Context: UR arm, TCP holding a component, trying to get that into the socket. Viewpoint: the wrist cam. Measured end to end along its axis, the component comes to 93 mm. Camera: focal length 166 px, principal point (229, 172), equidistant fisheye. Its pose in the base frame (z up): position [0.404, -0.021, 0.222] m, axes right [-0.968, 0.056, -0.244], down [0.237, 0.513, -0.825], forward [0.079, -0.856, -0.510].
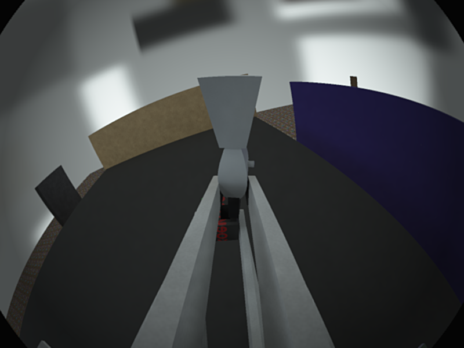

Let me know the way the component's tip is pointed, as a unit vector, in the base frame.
[0.22, -0.05, -0.97]
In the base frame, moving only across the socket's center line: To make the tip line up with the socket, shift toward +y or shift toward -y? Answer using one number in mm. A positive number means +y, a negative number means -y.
-0.3
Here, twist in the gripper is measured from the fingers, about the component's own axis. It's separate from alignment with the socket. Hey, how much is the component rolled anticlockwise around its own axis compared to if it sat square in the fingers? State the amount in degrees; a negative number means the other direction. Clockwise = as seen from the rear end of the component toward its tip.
-6
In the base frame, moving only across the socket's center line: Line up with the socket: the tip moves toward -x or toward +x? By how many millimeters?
7.1 mm +x
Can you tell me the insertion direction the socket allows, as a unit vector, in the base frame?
[0.22, -0.05, -0.97]
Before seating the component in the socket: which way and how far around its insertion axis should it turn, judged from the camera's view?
counterclockwise 11°
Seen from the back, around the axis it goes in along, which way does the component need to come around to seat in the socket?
Counterclockwise
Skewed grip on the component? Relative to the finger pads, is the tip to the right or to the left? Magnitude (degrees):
0°
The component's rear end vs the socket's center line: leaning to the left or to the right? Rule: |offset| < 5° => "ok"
ok
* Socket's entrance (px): (225, 211)
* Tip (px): (234, 211)
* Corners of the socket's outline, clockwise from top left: (220, 205), (229, 204), (231, 219), (220, 219)
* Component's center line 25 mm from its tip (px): (234, 185)
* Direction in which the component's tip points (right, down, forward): [0.03, 0.83, 0.56]
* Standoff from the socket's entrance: 0.5 mm
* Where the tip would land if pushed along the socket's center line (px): (234, 211)
